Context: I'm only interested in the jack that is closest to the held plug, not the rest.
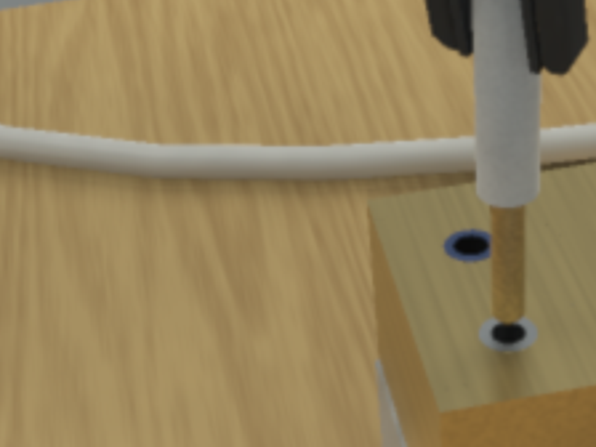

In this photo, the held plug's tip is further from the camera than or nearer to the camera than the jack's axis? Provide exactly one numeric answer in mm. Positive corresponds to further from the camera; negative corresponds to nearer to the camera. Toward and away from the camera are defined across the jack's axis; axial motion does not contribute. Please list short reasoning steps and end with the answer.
Lower end at [508, 316], jack at [508, 333]
Gap along the axis ≈ 2.6 mm
Pushed straight in, it lands at [508, 333]
Its miss has a component of 0.2 px further from the camera
Scale that way ≈ 5.24 px/mm
Offset = 0.2 / 5.24 = 0.0 mm
Final answer: 0.0
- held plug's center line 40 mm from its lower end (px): [507, 8]
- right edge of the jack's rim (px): [526, 333]
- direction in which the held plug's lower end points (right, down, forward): [0.08, 0.76, 0.65]
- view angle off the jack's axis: 51°
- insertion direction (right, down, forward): [0.08, 0.76, 0.65]
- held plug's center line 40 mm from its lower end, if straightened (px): [507, 8]
